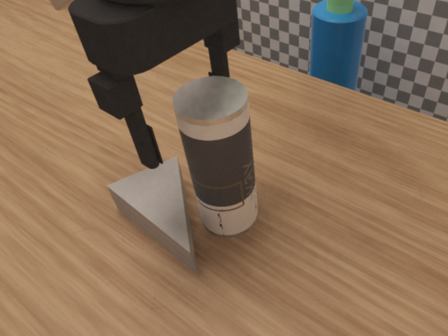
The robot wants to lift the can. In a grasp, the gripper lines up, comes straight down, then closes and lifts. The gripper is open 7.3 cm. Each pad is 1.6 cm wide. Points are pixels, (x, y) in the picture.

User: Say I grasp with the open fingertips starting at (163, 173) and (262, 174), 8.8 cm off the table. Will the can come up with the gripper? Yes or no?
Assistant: No
